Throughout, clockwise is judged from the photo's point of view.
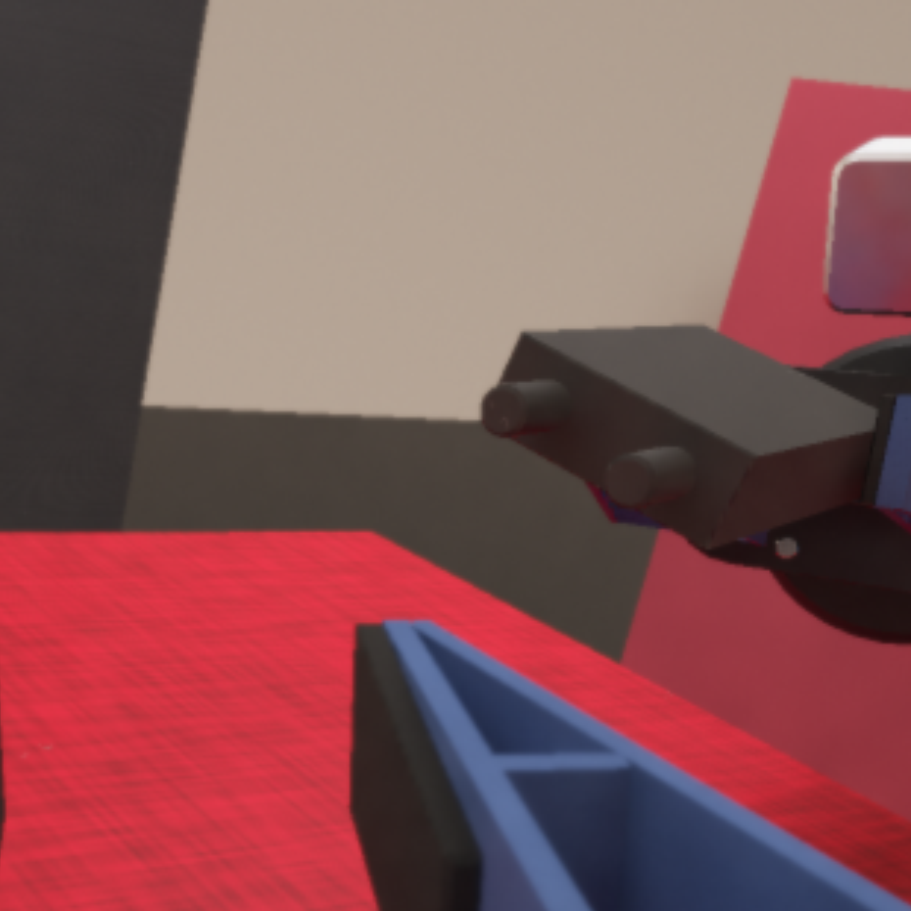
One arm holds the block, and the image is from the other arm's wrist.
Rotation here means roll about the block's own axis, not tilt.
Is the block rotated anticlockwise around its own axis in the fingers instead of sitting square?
No
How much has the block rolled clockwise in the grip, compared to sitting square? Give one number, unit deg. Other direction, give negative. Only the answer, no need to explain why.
20
